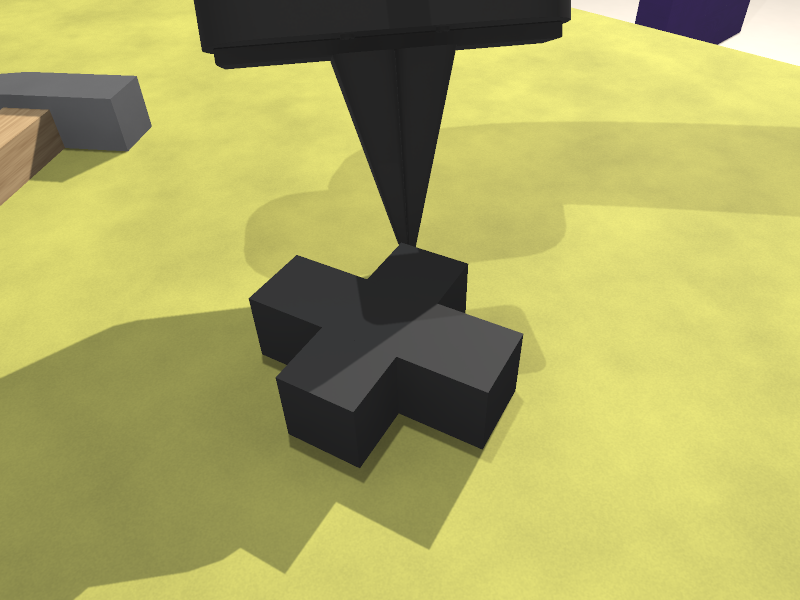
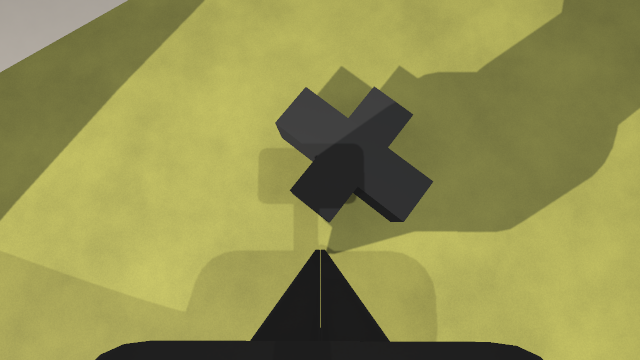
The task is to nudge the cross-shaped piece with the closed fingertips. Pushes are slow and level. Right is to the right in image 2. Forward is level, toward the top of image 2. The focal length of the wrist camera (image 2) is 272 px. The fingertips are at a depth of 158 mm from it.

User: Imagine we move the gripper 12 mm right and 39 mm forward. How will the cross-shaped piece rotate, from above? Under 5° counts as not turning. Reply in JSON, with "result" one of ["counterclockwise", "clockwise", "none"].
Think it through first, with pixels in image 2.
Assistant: The push goes from [320, 258] to [340, 191].
In image 2, it goes mostly up.
The center of mass is at [350, 157].
The push's line passes through the center of mass.
Pushing up, through the center of mass, slides it with almost no turn.
Answer: {"result": "none"}
